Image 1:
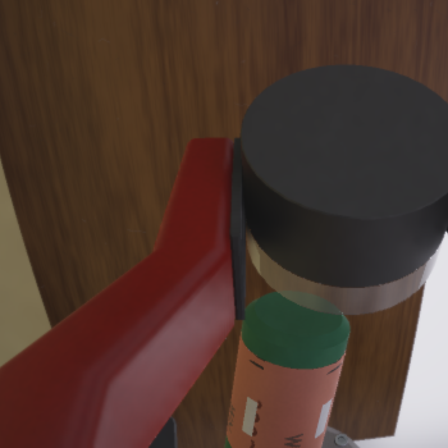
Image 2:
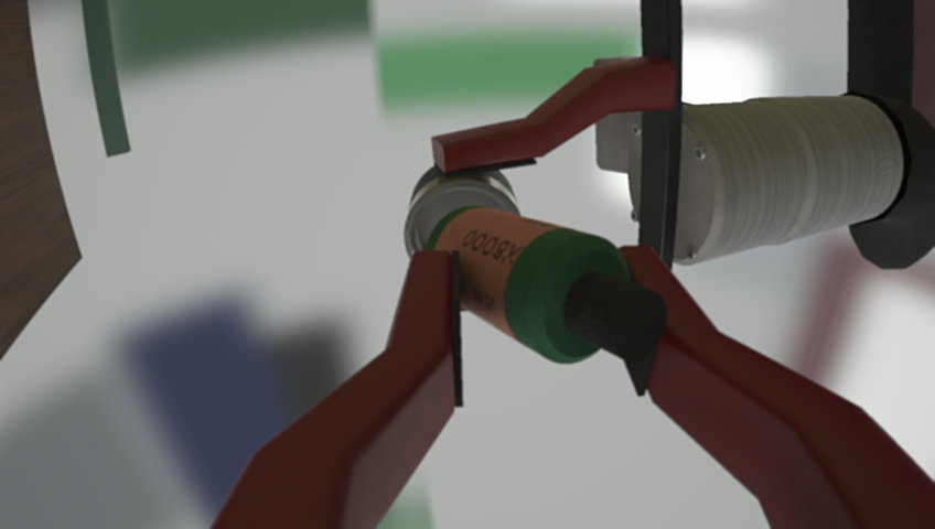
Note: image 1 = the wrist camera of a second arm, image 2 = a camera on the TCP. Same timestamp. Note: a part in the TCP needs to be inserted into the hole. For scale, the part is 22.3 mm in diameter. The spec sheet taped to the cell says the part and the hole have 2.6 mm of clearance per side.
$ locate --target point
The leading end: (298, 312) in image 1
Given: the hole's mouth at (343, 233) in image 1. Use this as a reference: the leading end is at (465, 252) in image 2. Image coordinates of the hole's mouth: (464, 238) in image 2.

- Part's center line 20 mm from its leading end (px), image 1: (284, 387)
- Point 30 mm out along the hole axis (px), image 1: (331, 321)
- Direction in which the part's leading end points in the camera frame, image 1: [0.12, -0.96, -0.25]
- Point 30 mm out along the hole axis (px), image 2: (466, 291)
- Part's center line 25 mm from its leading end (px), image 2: (526, 278)
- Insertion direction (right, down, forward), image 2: [-0.02, -0.45, 0.89]
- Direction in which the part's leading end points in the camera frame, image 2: [-0.46, -0.21, 0.86]
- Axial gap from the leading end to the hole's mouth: 24.7 mm
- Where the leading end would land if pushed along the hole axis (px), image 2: (464, 214)
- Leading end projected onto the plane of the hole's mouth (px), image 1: (302, 237)
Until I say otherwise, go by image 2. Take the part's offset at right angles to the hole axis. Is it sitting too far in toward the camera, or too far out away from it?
Too far in toward the camera
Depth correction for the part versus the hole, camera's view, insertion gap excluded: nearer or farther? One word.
farther
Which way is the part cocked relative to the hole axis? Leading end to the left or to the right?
Left
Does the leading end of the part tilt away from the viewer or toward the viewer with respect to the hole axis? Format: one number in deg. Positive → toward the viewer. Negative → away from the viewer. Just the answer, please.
-12
